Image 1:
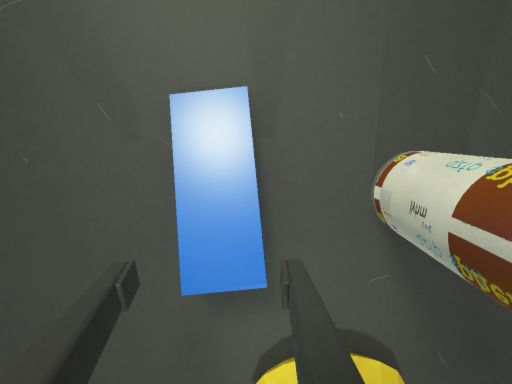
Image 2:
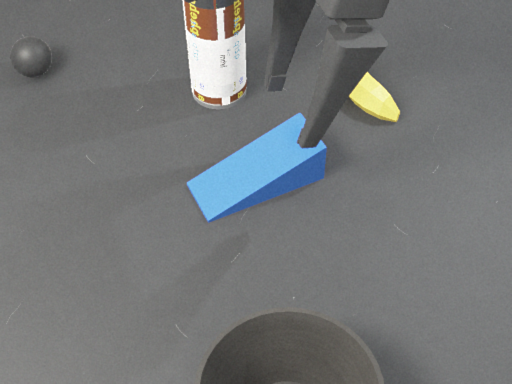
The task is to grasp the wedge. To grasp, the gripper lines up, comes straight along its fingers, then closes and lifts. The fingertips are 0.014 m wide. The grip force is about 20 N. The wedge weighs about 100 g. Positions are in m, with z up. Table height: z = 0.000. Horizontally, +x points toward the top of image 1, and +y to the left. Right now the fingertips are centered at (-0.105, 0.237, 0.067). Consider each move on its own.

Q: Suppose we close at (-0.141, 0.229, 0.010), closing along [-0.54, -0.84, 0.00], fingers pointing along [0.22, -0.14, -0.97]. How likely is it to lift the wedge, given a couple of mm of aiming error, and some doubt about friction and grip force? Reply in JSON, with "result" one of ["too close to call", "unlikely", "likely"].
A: {"result": "unlikely"}

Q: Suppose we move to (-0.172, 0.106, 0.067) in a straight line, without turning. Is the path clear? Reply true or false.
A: true

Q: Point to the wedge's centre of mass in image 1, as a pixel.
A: (220, 210)

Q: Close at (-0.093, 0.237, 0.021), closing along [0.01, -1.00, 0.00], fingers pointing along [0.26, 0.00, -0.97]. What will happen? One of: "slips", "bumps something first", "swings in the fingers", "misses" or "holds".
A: holds

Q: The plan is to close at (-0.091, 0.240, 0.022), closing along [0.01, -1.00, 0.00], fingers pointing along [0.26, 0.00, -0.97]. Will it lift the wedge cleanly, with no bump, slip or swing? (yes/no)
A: yes

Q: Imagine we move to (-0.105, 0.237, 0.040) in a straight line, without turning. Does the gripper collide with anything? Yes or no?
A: No
